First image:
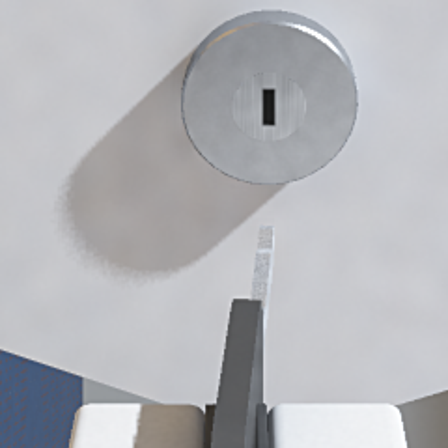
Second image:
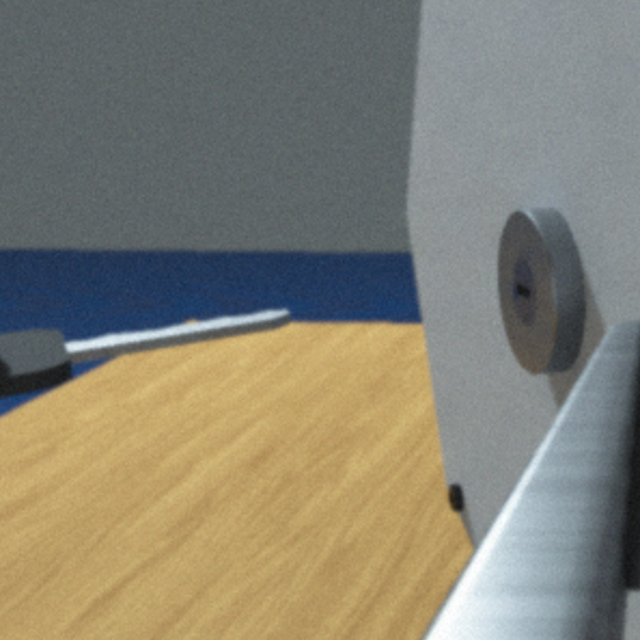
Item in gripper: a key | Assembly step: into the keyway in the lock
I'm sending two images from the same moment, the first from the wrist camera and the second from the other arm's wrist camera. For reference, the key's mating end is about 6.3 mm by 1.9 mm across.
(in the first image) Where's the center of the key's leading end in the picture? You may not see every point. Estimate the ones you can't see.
[267, 231]
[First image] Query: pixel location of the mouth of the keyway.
[268, 107]
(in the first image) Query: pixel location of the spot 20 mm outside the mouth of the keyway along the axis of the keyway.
[268, 160]
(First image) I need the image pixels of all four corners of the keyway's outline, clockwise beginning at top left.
[262, 88], [275, 88], [275, 125], [262, 125]
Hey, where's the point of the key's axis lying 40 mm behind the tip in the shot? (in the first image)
[244, 428]
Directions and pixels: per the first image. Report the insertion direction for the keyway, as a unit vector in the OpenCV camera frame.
[0.08, -0.53, 0.84]
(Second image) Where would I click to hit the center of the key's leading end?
[288, 317]
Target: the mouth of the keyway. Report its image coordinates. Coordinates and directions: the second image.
[524, 292]
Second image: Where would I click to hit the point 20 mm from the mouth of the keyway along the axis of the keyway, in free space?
[411, 303]
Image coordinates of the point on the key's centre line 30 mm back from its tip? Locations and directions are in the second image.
[81, 351]
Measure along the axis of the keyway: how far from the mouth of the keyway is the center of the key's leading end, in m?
0.0400 m
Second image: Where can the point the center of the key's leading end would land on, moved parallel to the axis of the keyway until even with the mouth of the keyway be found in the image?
[525, 293]
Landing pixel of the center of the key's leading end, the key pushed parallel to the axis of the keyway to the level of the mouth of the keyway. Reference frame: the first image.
[268, 111]
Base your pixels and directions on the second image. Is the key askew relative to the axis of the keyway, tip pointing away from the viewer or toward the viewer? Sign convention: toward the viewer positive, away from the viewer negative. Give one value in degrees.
-1
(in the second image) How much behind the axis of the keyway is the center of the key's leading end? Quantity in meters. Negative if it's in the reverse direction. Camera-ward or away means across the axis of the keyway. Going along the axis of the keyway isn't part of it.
-0.0007
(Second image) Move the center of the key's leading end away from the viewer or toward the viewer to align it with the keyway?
Away
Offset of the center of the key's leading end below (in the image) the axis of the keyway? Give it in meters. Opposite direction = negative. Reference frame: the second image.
0.0003
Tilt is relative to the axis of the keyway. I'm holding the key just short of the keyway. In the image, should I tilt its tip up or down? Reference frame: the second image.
Down
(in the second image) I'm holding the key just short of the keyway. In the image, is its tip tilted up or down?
Up
